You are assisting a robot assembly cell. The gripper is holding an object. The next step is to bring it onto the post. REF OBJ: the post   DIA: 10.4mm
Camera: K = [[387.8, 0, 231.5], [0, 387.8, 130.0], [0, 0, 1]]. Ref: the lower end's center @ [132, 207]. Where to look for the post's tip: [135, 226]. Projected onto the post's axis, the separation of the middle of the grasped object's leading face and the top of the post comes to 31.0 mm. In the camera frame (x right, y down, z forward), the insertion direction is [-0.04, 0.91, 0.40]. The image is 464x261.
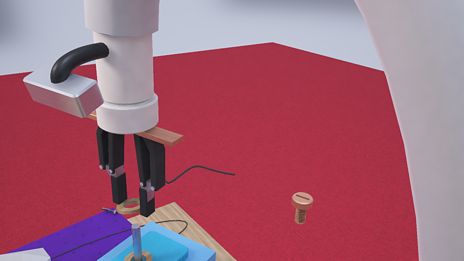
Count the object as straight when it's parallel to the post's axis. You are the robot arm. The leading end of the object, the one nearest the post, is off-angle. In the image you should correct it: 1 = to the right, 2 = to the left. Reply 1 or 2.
2
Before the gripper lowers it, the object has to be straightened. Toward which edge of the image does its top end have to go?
Right
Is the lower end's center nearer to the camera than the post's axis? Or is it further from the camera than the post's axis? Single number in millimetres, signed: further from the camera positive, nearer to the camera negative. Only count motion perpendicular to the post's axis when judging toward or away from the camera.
-5.8
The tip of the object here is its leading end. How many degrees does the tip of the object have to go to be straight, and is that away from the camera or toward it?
10.9°, away from the camera
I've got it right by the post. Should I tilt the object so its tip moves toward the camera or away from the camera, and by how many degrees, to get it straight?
Tip away from the camera, 10.9°
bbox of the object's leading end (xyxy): [117, 201, 147, 214]
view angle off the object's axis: 66.5°
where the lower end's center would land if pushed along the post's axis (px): [134, 229]
